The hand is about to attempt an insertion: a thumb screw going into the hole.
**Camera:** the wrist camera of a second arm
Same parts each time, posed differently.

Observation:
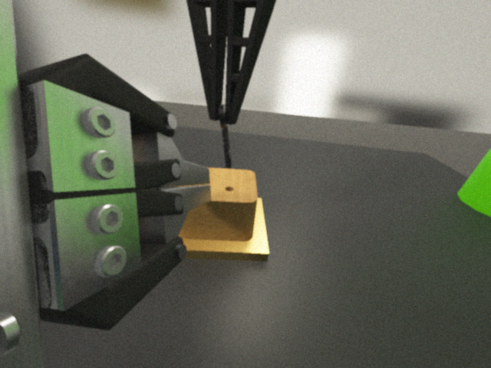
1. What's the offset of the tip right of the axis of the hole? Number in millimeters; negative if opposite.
-0.8
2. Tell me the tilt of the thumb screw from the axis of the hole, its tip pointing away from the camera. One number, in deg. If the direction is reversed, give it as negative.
-1
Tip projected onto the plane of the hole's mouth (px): (228, 184)

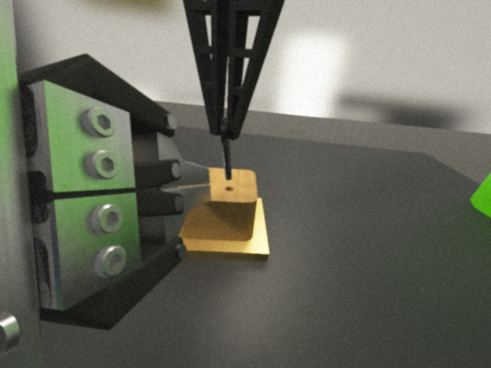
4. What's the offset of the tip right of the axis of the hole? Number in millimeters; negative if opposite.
-0.7
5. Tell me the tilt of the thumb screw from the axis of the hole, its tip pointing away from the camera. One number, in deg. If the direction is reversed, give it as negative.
10
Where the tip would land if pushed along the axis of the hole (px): (228, 189)

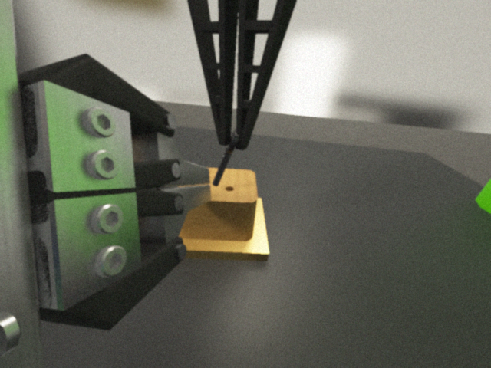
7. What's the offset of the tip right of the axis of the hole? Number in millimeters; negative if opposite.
-8.2
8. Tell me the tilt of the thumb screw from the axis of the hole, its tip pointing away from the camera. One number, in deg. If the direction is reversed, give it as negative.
7
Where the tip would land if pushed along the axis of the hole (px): (215, 189)

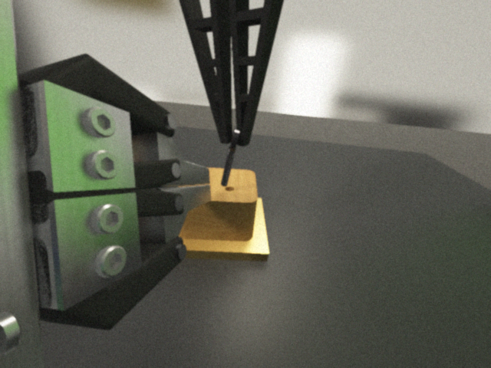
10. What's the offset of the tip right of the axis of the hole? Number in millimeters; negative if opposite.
-3.3
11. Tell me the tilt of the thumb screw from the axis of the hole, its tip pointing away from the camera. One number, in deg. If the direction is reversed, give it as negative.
7
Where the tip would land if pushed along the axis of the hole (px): (223, 190)

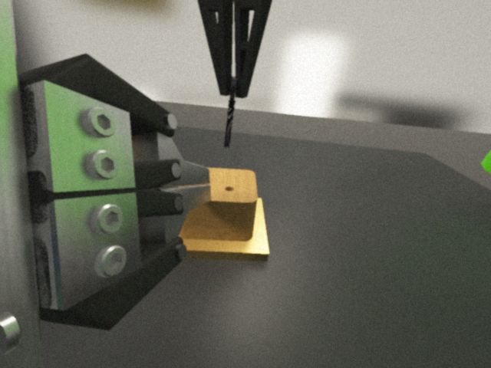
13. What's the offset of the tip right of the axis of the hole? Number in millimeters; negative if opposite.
-2.3
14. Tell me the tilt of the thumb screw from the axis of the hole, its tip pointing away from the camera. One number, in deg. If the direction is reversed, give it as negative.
-13
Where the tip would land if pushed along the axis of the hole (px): (225, 186)

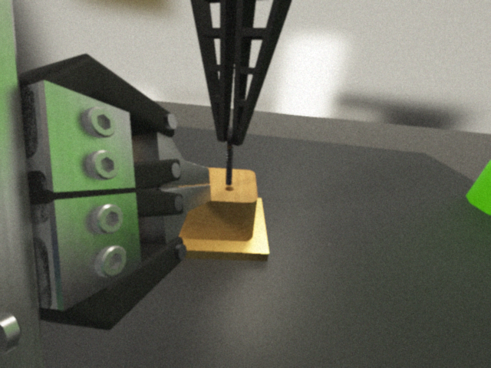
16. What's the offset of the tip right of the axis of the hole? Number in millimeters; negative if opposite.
-0.5
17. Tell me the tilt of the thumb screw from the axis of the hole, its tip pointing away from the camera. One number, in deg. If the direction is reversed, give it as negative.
0
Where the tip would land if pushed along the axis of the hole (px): (228, 185)

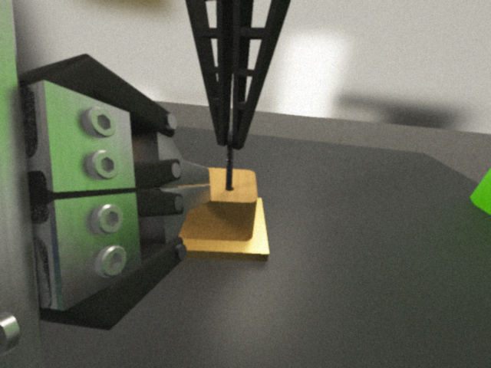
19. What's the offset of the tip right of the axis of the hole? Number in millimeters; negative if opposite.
-0.4
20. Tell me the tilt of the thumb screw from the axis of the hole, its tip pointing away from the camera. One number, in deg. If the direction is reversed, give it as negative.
0
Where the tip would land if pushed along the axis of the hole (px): (228, 188)

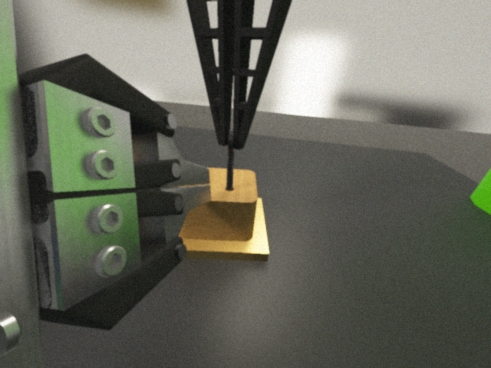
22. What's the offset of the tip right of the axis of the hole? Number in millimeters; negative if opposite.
0.0
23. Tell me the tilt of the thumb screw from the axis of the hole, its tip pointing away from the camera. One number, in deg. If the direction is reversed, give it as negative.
0
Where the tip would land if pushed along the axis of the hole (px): (229, 188)
